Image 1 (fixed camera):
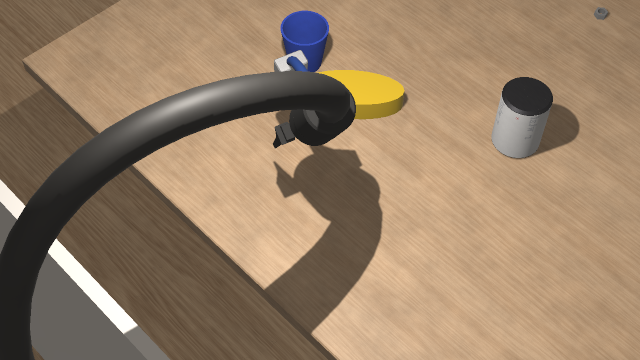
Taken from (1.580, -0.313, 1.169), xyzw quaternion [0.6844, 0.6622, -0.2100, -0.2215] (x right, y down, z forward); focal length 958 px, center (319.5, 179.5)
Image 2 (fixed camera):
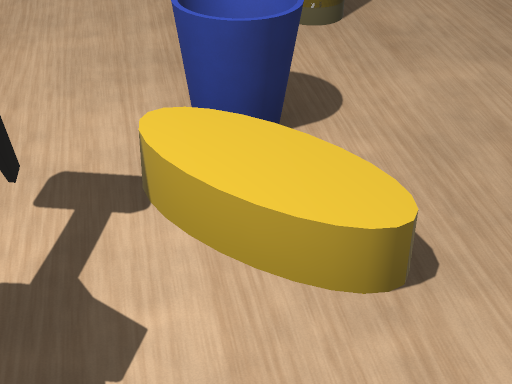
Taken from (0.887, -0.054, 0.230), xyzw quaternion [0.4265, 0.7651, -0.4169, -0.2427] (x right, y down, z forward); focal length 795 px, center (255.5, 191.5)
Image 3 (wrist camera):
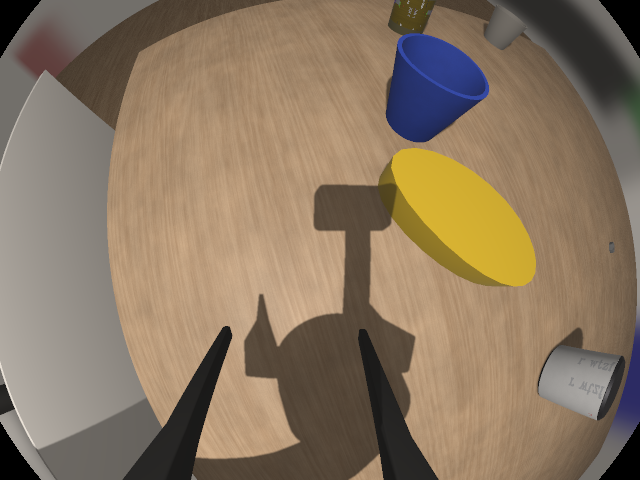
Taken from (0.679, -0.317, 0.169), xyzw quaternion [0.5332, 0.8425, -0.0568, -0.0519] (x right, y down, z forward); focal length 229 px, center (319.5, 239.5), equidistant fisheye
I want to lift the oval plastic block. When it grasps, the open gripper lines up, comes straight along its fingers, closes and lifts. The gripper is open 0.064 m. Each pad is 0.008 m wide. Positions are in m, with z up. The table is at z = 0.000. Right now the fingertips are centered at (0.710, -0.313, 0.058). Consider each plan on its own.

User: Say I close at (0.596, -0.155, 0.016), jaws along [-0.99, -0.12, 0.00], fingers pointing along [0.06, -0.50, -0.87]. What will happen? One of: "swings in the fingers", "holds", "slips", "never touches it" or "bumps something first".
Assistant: slips

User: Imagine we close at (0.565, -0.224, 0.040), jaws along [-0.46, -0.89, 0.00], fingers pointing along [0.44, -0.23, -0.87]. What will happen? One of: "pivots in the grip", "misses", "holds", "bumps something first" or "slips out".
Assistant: misses

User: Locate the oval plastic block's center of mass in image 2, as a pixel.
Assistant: (265, 191)
